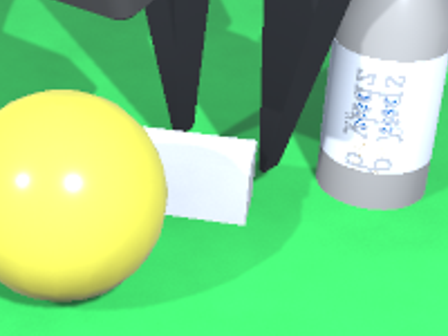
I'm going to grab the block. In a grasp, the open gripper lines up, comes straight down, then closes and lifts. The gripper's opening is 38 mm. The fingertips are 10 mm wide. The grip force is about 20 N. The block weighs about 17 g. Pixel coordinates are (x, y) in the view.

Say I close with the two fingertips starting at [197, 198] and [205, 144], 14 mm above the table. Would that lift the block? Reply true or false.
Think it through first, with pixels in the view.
Way in: clear.
The fingers overlap it by 8 mm from their tips.
Width at the pads: 21 mm
Once gripped, the pads press on it head-on.
Weight: about 17 g
Center of mass: [193, 175], 3 mm horizontally from the middle of where it's gripped
The pads can hold that.
Answer: true
